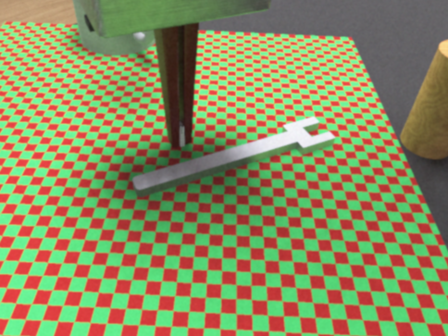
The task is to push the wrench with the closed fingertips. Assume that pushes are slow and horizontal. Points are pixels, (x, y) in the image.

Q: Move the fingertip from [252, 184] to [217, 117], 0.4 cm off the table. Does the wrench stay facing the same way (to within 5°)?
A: No.
